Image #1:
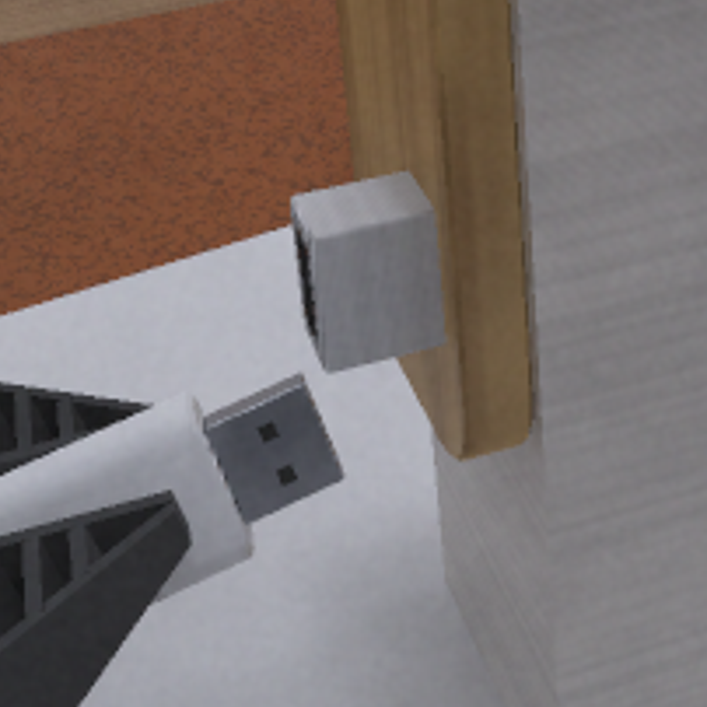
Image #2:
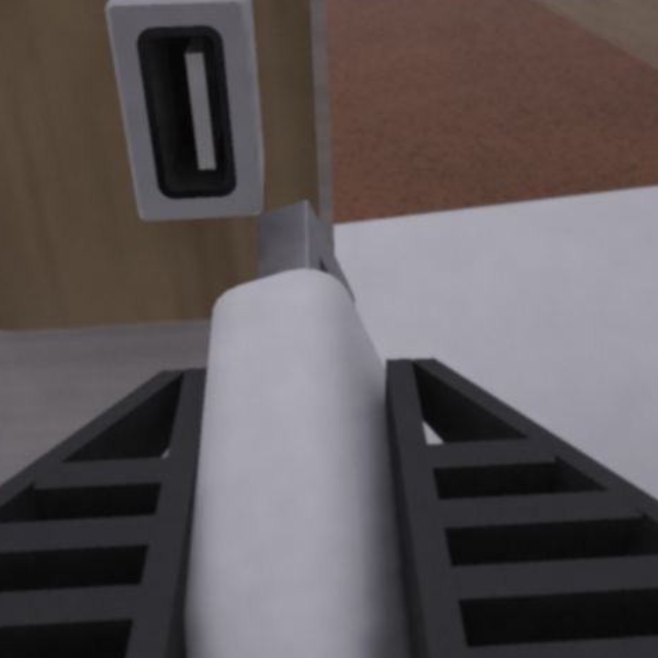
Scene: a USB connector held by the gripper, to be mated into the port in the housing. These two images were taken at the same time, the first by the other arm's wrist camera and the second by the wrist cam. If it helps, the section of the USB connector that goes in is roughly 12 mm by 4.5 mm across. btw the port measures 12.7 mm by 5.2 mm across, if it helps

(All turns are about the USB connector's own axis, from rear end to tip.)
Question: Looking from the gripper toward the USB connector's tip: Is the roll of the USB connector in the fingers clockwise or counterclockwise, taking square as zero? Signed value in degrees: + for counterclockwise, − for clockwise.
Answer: 18.7
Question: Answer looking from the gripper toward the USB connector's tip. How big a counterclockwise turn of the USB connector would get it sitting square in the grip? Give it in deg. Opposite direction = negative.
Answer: -18.7
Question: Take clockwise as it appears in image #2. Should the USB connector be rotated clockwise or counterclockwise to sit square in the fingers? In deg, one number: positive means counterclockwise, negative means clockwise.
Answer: -18.7
